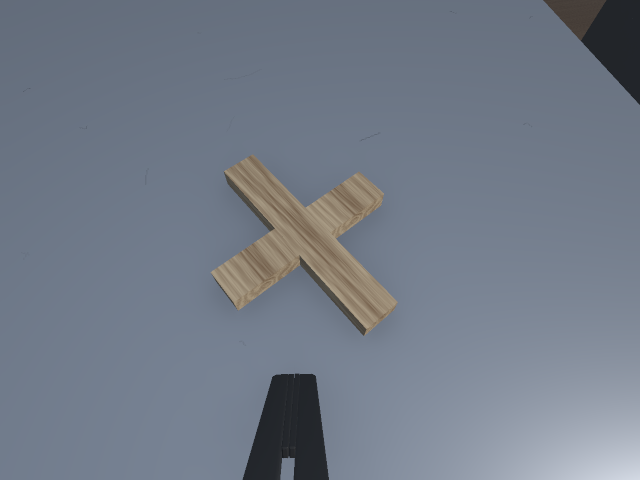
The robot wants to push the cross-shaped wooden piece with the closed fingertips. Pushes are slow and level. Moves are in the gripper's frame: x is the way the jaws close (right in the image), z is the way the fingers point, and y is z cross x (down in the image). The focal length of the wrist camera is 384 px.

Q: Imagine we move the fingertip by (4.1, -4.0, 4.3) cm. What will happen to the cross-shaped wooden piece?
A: It slides, and turns counterclockwise by about 30° (seen from above).
